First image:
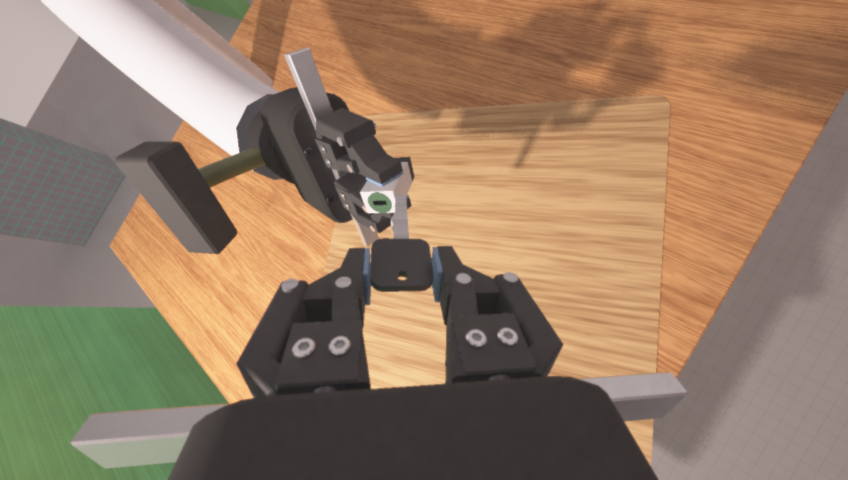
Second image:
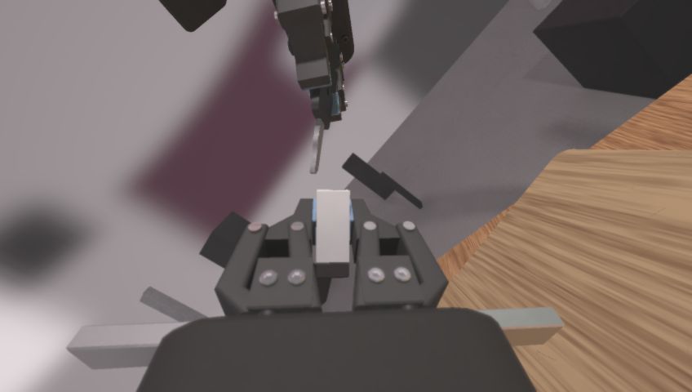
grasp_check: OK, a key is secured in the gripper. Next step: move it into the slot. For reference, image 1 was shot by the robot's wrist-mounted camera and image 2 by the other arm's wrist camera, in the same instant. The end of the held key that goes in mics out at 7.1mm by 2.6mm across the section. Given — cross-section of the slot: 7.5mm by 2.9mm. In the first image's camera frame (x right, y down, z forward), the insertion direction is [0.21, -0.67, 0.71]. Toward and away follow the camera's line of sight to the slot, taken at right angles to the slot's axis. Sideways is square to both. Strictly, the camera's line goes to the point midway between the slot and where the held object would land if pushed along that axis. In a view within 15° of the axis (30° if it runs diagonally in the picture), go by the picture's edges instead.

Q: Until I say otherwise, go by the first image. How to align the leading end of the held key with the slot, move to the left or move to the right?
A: Left
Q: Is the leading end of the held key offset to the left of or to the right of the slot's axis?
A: Right
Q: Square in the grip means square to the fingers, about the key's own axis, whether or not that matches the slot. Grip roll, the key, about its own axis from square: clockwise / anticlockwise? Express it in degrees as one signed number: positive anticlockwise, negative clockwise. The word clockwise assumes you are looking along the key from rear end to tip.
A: -2
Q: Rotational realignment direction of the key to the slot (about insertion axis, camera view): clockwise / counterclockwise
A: counterclockwise
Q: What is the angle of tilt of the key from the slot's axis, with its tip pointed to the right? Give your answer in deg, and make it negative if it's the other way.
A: -17
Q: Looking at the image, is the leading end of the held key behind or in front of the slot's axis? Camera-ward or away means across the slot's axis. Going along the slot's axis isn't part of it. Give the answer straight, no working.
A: In front
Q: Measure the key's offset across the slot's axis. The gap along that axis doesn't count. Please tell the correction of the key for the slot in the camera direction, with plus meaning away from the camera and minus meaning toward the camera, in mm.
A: +15.6 mm
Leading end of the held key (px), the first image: (397, 196)
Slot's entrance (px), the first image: (379, 202)
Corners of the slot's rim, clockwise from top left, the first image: (372, 200), (385, 200), (387, 205), (373, 205)
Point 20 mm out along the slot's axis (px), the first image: (366, 228)
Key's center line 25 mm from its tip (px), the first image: (399, 235)
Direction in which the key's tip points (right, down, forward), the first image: [-0.09, -0.74, 0.67]
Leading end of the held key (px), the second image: (312, 173)
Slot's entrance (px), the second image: (332, 189)
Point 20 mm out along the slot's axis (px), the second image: (332, 143)
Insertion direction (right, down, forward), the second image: [-0.01, 1.00, 0.04]
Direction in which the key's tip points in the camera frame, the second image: [-0.10, 0.96, -0.25]
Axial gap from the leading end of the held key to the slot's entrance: 7.8 mm
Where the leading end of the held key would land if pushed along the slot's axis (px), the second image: (312, 189)
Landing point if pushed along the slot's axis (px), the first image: (402, 186)
